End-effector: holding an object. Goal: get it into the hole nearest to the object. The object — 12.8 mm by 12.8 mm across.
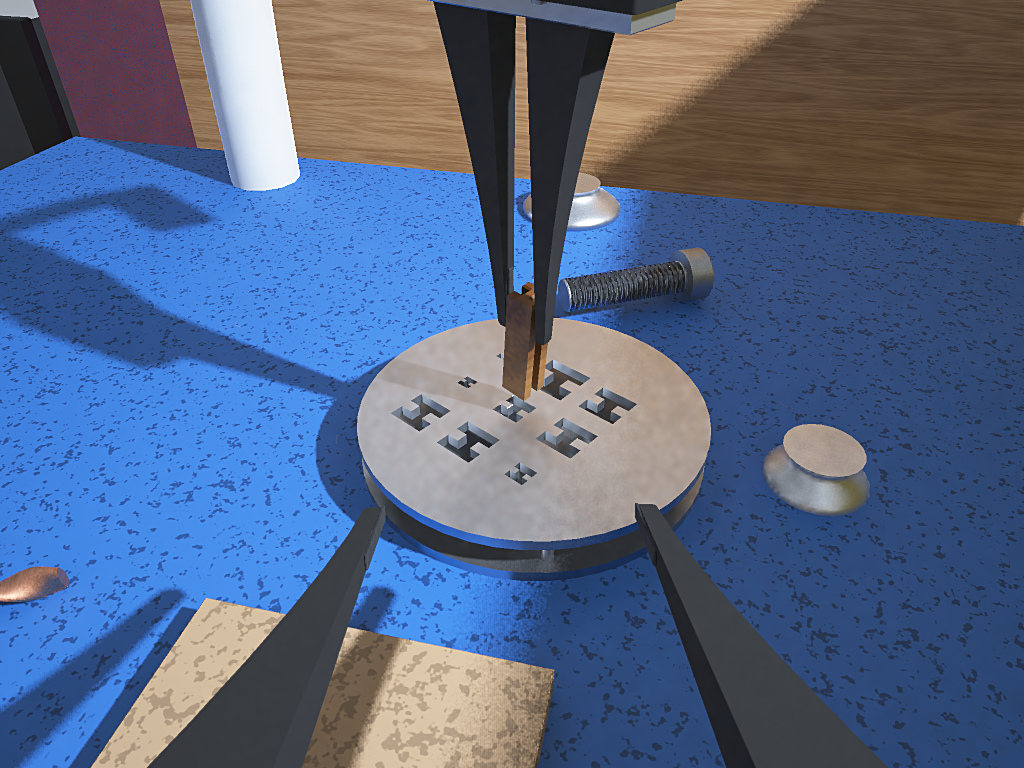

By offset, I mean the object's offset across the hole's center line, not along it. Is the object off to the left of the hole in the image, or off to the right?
It's off to the right.

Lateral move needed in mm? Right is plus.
-3.5 mm

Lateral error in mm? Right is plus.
3.5 mm

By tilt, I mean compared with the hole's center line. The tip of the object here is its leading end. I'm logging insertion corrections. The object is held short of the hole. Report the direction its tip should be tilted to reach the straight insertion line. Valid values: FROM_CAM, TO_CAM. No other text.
TO_CAM

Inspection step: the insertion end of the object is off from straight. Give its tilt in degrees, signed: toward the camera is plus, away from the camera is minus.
-7°

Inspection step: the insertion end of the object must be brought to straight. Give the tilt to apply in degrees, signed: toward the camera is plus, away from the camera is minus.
7°

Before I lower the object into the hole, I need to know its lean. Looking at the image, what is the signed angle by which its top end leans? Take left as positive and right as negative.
-3°
